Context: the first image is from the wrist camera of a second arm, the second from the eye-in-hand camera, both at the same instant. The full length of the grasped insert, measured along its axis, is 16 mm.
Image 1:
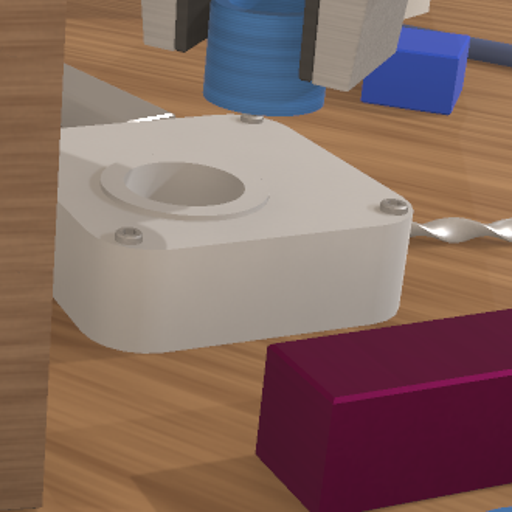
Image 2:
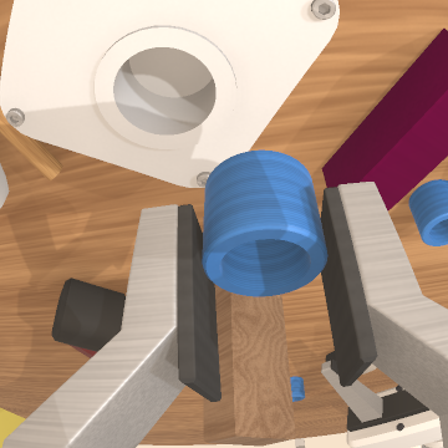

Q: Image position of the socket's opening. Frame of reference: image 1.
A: (183, 183)
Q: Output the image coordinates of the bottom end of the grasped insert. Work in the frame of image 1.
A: (262, 97)
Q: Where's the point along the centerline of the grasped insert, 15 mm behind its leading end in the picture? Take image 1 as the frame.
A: (271, 10)
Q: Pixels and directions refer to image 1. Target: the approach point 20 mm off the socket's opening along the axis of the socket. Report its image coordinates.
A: (192, 81)
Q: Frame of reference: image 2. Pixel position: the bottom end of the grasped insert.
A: (259, 192)
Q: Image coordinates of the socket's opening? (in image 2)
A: (164, 94)
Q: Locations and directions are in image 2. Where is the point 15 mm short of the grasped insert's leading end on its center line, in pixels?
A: (264, 259)
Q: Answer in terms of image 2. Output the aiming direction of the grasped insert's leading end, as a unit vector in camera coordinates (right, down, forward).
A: [-0.06, -0.79, 0.61]
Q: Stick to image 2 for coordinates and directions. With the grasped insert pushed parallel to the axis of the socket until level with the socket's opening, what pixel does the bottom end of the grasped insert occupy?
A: (252, 119)
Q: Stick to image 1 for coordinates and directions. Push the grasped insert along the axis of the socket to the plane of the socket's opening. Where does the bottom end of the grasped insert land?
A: (249, 224)
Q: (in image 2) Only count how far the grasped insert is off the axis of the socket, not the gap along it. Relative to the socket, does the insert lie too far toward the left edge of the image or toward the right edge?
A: It lies too far toward the right edge.
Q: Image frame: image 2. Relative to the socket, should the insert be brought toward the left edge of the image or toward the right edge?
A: It should be brought toward the left edge.
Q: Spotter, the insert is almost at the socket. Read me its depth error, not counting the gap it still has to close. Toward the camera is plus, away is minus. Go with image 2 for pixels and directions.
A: -5.6 mm
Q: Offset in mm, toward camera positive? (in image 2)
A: -5.6 mm
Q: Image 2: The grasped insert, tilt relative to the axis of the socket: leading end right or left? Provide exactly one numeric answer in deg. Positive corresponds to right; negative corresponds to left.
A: 0.0
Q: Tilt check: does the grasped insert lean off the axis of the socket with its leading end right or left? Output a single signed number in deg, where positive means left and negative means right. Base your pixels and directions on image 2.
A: 0.0
